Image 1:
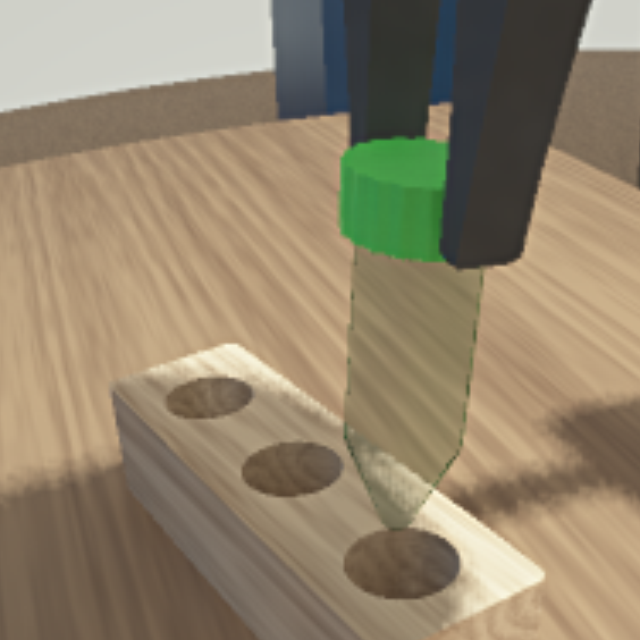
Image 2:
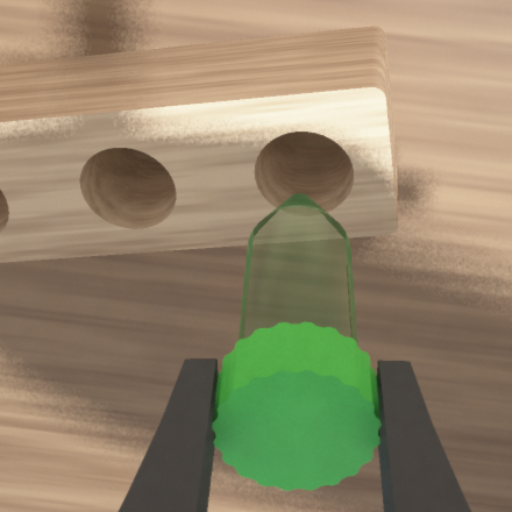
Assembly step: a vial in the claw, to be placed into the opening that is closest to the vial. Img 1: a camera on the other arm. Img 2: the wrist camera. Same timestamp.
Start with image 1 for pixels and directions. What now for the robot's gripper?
Swing the vial's back end 5 deg left and 2 deg to the far side, pivoting on its tip. Shift the vial 1 mm right. Then guide it straight in.
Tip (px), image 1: (395, 521)
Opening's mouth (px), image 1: (402, 562)
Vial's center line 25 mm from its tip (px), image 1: (404, 421)
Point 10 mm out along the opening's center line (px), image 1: (402, 524)
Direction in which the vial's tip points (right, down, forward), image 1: [-0.05, 0.78, 0.63]
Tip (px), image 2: (299, 203)
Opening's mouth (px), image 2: (304, 175)
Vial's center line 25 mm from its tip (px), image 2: (298, 260)
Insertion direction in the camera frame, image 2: [0.07, -0.60, 0.80]
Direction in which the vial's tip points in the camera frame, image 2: [0.00, -0.56, 0.83]
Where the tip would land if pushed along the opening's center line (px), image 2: (302, 179)
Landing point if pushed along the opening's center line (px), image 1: (396, 563)
